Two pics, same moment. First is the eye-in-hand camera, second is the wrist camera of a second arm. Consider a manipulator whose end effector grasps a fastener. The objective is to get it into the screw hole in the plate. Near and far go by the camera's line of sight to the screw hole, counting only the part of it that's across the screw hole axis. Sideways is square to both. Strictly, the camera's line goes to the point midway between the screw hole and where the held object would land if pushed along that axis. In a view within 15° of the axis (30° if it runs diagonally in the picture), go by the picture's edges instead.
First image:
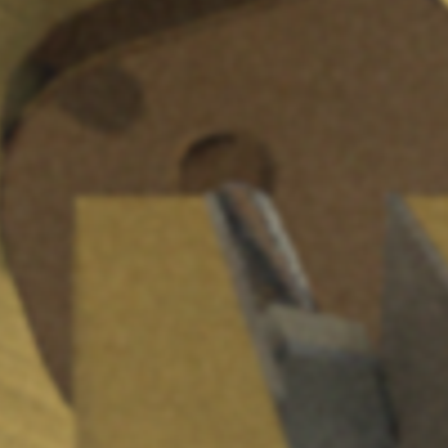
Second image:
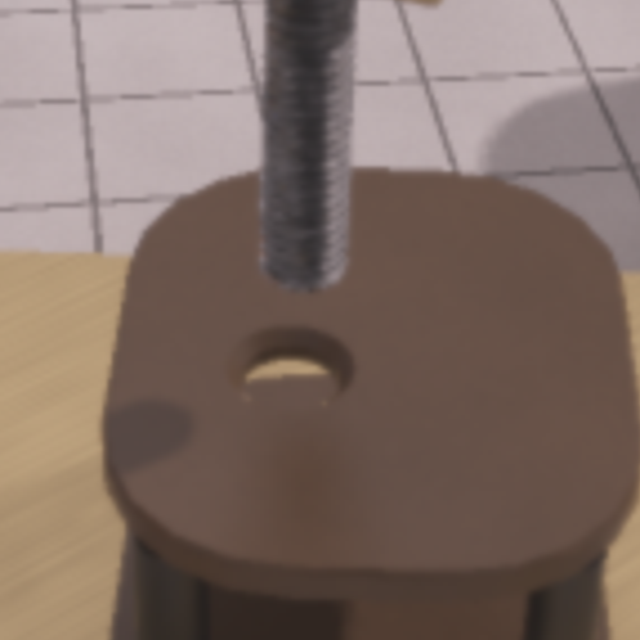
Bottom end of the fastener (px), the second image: [302, 267]
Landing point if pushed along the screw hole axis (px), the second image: [299, 369]
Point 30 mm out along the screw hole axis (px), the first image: [273, 311]
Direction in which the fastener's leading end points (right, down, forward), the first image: [0.00, -0.22, 0.98]
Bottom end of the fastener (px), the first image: [234, 218]
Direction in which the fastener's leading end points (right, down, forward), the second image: [-0.07, 0.84, 0.53]
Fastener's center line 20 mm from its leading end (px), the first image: [270, 314]
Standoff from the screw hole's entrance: 8.9 mm
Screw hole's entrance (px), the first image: [221, 176]
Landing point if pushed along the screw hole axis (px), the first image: [221, 183]
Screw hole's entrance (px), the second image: [290, 367]
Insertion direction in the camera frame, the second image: [-0.07, 0.84, 0.53]
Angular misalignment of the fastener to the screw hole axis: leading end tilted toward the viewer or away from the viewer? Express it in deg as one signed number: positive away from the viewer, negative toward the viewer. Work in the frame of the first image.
0.0
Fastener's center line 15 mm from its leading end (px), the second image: [308, 80]
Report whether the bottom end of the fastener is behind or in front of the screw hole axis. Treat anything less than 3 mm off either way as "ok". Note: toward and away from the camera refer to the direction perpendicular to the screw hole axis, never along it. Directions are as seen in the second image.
ok
